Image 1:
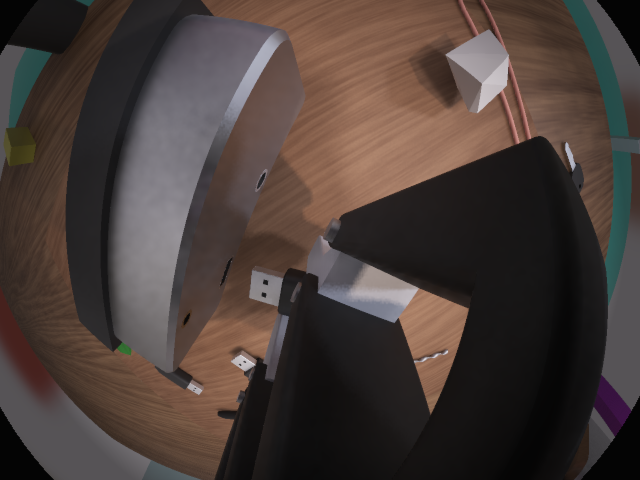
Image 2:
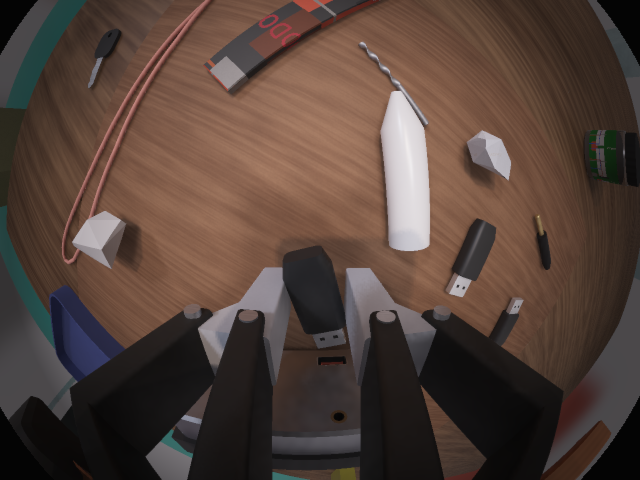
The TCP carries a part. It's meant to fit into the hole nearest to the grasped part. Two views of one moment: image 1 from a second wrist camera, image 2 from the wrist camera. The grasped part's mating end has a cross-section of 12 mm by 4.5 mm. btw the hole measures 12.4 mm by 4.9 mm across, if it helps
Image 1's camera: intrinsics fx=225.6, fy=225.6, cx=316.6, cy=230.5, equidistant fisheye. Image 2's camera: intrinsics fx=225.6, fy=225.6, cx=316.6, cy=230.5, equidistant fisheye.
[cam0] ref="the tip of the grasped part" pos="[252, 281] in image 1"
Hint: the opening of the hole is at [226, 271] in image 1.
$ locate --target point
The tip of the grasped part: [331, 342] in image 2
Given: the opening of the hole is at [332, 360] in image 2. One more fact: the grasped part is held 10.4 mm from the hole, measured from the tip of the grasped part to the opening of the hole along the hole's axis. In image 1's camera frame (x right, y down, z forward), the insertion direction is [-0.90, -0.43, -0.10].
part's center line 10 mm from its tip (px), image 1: [277, 289]
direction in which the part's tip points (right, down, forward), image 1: [-0.97, -0.22, 0.06]
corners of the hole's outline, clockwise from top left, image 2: [317, 357], [345, 356], [346, 363], [318, 365]
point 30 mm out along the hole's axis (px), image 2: [335, 306]
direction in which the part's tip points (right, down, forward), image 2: [0.25, 0.91, 0.34]
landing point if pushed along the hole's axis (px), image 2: [330, 358]
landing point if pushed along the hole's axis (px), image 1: [227, 269]
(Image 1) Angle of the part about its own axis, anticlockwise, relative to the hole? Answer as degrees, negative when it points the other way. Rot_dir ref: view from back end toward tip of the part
-2
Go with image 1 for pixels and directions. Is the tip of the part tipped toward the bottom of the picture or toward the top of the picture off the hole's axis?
down
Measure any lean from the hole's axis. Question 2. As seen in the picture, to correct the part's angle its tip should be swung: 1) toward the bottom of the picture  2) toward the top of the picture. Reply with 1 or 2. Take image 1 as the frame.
2
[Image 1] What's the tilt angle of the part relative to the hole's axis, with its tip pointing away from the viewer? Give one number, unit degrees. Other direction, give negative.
13
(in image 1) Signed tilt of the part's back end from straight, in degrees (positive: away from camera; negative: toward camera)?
-13°
